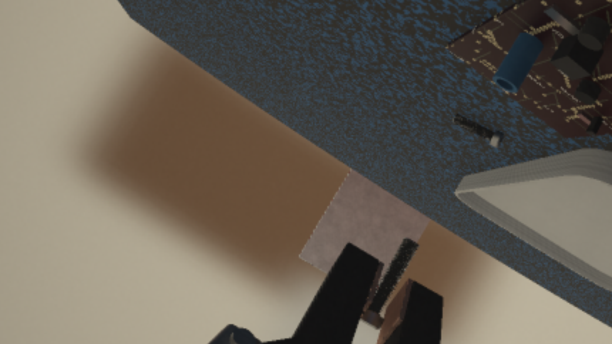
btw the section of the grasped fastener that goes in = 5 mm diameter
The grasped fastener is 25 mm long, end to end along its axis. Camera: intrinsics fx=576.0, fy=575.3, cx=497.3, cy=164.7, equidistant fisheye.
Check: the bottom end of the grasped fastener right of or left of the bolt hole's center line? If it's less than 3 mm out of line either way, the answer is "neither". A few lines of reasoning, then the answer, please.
Leading end at (412, 241), bolt hole at (504, 84)
Gap along the axis ≈ 50.8 mm
Pushed straight in, it lands at (504, 84)
Its miss has a component of 0.0 px right
Scale that way ≈ 3.54 px/mm
Offset = 0.0 / 3.54 = 0.0 mm
Final answer: neither
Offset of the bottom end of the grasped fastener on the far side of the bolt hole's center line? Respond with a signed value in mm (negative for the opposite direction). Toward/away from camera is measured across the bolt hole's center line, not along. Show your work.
Leading end at (412, 241), bolt hole at (504, 84)
Gap along the axis ≈ 50.8 mm
Pushed straight in, it lands at (504, 84)
Its miss has a component of 0.0 px away from the camera
Scale that way ≈ 1.24 px/mm
Offset = 0.0 / 1.24 = 0.0 mm
Final answer: 0.0
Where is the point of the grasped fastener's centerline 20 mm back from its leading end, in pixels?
(374, 307)
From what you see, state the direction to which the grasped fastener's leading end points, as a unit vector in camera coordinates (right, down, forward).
[0.45, -0.83, 0.33]
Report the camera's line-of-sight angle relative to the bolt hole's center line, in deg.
69°
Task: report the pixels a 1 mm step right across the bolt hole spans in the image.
3.5
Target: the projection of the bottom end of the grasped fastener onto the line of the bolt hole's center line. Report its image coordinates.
(412, 241)
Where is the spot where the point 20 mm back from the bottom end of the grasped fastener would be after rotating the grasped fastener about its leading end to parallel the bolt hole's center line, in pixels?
(374, 306)
